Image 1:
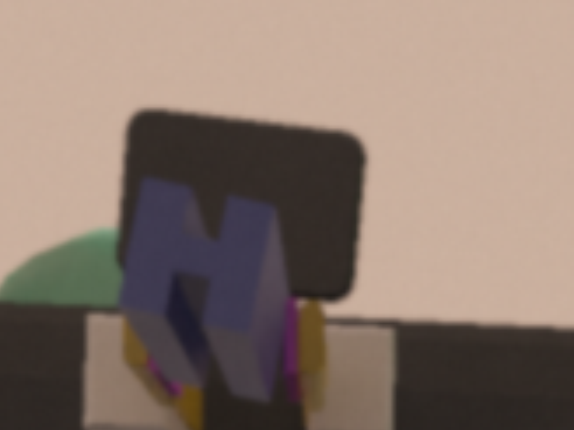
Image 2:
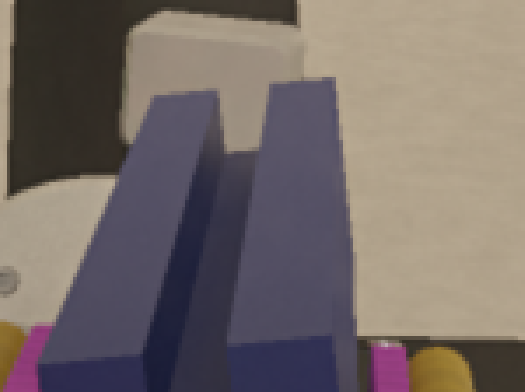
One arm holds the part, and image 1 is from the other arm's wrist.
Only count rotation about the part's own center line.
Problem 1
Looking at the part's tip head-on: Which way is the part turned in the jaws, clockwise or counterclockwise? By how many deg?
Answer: Clockwise, 10°
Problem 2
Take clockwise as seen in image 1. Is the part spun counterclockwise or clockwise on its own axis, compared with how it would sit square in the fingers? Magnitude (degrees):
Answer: Clockwise, 10°
